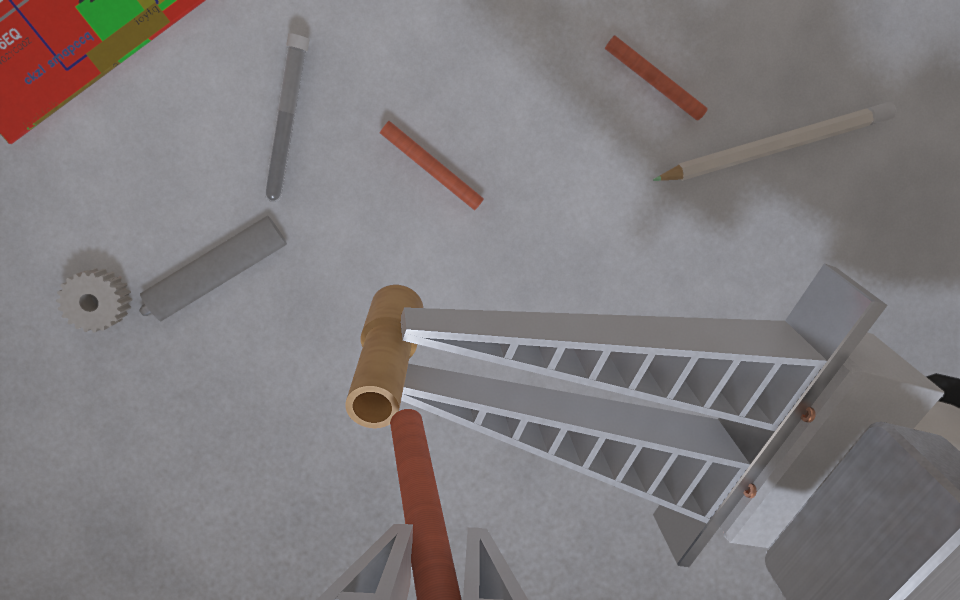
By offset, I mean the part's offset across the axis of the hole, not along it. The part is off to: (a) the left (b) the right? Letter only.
b
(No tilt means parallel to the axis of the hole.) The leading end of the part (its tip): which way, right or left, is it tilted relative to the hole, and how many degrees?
Left, 13°
